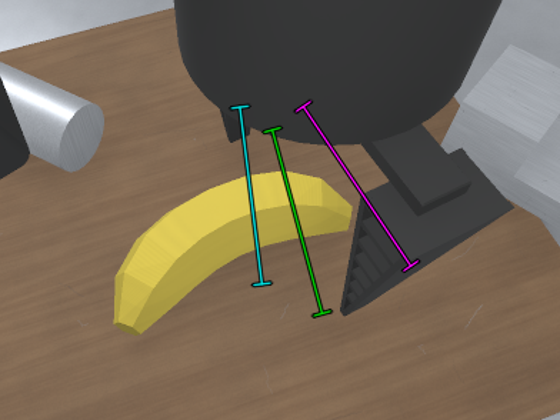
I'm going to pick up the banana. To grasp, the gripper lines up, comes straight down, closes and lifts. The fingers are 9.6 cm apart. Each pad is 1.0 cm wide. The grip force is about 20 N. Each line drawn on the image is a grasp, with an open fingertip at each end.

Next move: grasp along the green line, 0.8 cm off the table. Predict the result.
It's held firmly, and lifts cleanly.
